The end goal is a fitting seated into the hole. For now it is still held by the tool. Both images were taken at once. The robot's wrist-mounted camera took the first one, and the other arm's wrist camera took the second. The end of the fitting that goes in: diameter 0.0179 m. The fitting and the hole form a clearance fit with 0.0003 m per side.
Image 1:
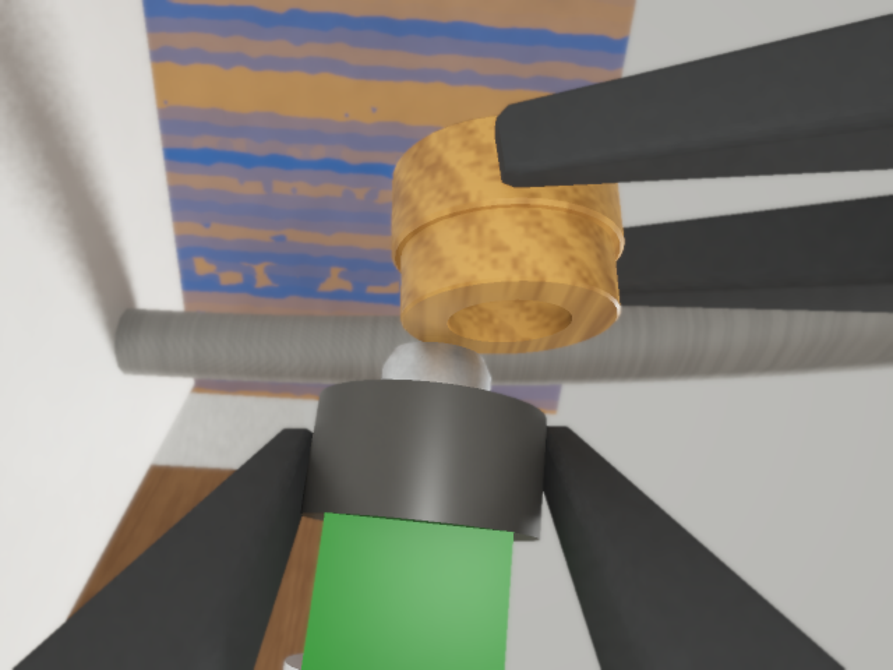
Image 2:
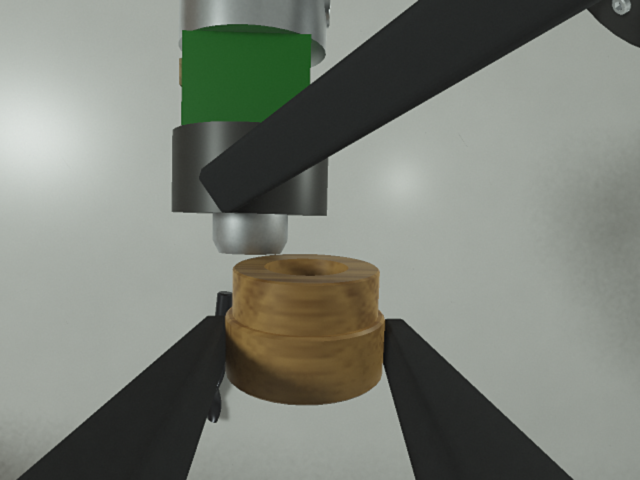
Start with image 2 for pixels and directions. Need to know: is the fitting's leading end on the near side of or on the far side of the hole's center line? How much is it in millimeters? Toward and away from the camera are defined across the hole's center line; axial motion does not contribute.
11.1 mm to the far side

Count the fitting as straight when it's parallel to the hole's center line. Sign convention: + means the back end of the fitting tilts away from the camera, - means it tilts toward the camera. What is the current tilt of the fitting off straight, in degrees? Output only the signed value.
+6

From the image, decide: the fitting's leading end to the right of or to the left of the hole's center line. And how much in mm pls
13.0 mm left

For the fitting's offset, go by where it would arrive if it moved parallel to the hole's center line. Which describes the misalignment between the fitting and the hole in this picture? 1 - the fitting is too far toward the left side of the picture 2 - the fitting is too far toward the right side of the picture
1

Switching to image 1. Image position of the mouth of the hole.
(509, 322)

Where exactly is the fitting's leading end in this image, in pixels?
(438, 356)

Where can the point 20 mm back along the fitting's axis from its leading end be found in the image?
(425, 478)

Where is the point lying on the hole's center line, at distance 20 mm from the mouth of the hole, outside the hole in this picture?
(515, 458)

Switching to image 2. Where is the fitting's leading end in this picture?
(250, 252)

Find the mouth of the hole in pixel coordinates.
(306, 266)

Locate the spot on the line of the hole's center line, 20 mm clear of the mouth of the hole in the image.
(308, 175)

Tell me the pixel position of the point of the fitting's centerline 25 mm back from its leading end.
(251, 147)

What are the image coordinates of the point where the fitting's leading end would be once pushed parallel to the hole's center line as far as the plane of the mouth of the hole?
(250, 256)

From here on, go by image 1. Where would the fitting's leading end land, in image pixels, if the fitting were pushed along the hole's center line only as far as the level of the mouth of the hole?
(438, 350)

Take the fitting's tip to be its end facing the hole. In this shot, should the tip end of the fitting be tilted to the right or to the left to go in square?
It should be tilted to the left.

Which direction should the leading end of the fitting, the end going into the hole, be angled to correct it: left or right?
left
